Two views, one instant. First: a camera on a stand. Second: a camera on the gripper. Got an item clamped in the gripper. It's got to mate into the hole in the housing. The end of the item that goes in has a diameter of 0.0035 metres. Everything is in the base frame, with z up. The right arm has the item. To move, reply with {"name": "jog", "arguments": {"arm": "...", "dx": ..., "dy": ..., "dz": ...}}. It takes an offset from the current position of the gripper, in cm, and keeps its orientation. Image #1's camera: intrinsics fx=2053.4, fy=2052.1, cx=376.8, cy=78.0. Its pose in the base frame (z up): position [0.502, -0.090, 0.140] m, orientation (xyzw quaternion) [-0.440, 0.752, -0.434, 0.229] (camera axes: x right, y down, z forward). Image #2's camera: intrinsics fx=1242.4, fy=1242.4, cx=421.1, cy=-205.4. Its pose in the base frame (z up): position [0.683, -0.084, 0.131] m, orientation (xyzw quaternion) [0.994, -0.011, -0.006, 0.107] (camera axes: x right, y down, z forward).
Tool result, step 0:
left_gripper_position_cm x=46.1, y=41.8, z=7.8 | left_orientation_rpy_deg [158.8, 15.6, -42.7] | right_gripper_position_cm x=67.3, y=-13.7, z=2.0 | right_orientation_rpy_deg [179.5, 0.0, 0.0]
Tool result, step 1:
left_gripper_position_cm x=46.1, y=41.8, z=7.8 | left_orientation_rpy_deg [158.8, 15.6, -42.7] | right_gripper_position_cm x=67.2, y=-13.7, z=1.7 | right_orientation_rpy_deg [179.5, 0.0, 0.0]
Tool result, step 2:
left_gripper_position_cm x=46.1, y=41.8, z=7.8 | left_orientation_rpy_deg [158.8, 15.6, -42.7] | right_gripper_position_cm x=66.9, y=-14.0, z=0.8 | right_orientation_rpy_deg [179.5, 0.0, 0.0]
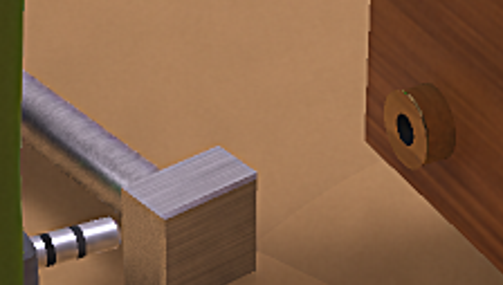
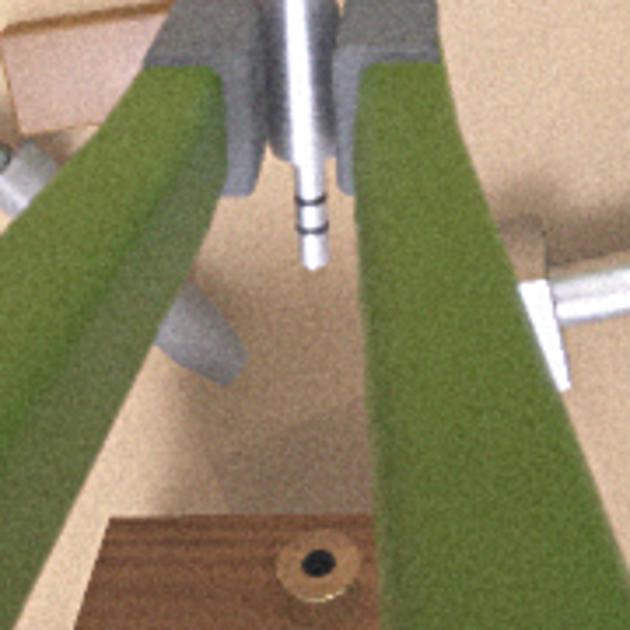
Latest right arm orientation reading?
[179.5, 0.0, 0.0]

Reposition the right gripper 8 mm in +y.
{"name": "jog", "arguments": {"arm": "right", "dx": 0.0, "dy": 0.8, "dz": 0.0}}

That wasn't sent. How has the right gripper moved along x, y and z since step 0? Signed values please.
x=-0.4, y=-0.3, z=-1.2
